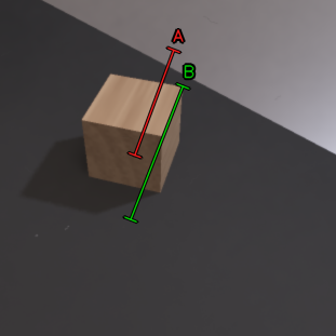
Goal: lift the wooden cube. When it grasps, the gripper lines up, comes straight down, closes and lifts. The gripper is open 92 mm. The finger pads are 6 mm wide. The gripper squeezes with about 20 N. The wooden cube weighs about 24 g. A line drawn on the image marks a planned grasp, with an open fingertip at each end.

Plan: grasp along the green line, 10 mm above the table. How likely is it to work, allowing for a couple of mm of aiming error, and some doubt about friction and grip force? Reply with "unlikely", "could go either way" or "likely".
likely
